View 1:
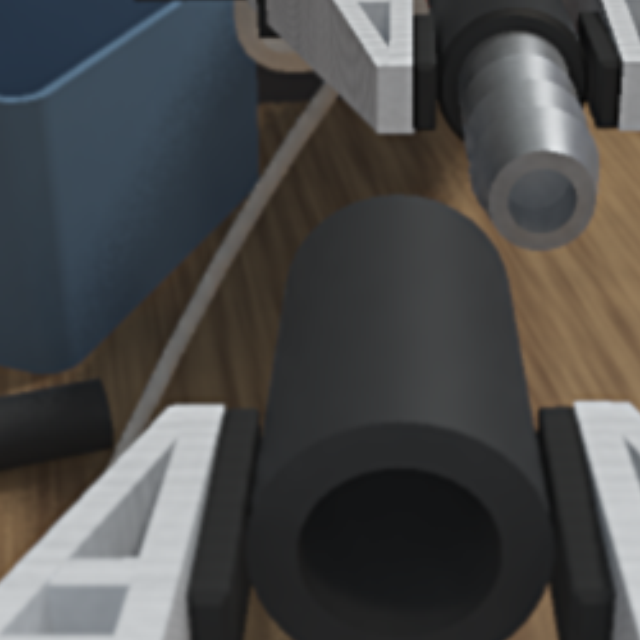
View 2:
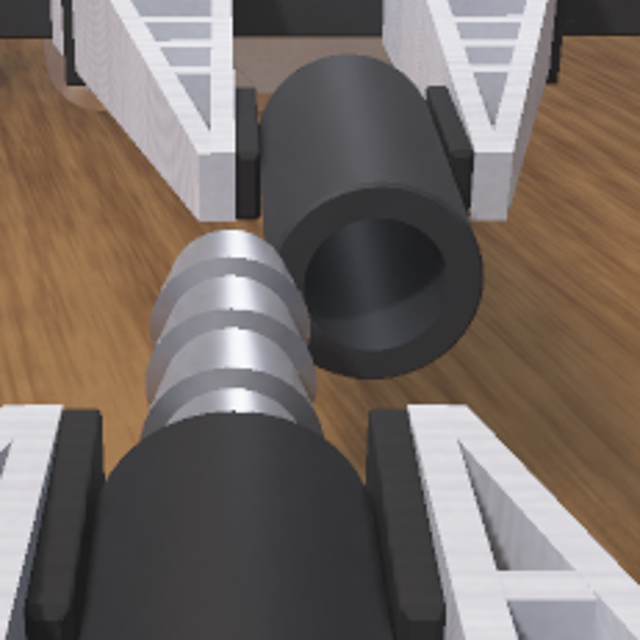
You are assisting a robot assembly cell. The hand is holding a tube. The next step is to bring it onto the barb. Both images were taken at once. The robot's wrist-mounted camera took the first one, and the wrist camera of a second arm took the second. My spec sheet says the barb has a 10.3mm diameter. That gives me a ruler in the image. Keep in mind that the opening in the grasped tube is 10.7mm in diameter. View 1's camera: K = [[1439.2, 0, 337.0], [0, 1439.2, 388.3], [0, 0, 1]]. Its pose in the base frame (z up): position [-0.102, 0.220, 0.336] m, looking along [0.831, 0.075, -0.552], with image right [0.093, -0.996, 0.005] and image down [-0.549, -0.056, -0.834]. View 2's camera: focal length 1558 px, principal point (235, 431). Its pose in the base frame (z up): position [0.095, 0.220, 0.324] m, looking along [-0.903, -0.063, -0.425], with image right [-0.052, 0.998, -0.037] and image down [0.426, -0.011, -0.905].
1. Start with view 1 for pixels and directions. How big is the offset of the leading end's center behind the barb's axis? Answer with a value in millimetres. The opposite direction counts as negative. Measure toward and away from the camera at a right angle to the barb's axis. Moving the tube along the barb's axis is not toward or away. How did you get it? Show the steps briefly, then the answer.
View 1: leading end at (397, 299), barb at (542, 201)
View 2: leading end at (376, 285), barb at (229, 285)
Let g be the gap along the axis, d the offset away from view 1's camera, and s the offset to the right in view 1
s ≈ -11.3 mm
In view 1 it looks 4.0 mm out along the axis: 0.37 g + 0.92 d + 0.13 s = 4.0
In view 2 it looks -0.3 mm out along the axis: 0.42 g - 0.9 d + 0.13 s = -0.3
Solving: g = 8.3 mm, d = 2.6 mm
Final answer: +2.6
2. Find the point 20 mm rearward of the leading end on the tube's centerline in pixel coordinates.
(398, 442)
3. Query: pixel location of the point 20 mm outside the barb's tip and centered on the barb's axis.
(571, 317)
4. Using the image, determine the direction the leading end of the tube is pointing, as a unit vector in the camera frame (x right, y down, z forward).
[0.03, -0.48, 0.88]
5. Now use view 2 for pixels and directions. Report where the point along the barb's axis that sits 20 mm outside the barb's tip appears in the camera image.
(227, 178)
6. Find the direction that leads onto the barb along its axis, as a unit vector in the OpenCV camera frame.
[0.01, 0.50, -0.87]
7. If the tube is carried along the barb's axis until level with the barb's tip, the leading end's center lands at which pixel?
(386, 337)
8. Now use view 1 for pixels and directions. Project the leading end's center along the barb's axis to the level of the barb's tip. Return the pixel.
(396, 252)
